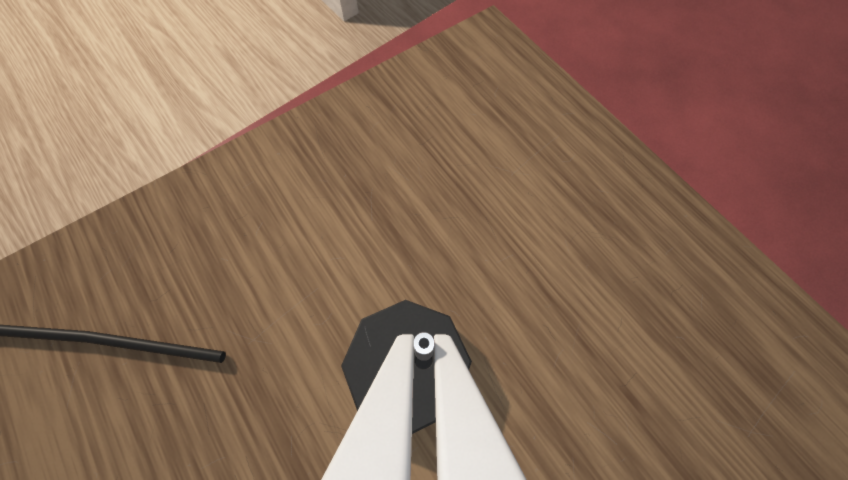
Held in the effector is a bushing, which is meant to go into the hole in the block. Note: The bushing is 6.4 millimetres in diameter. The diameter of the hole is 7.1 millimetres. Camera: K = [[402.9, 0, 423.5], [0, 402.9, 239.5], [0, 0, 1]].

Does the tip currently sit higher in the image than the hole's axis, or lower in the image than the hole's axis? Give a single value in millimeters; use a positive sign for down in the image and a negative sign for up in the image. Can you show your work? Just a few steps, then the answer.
Tip at [423, 350], hole at [423, 359]
Gap along the axis ≈ 27.8 mm
Pushed straight in, it lands at [423, 359]
Its miss has a component of 0.3 px up in the image
Scale that way ≈ 2.56 px/mm
Offset = 0.3 / 2.56 = 0.1 mm
So: -0.1
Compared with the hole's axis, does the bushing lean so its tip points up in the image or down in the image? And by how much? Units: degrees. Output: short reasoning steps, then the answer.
Tip at [423, 350]
10 mm back along its center line: [423, 347]
If it were straight, that would be at [423, 347]
The difference has a component of 0.1 px down in the image
At about 3.23 px/mm, that's 0.1 / 3.23 = 0.0 mm
Its back end leans asin(0.0 / 10) = 0° that way
So: 0°
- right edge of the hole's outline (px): [432, 359]
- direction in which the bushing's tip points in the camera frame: [0.00, 0.38, 0.93]
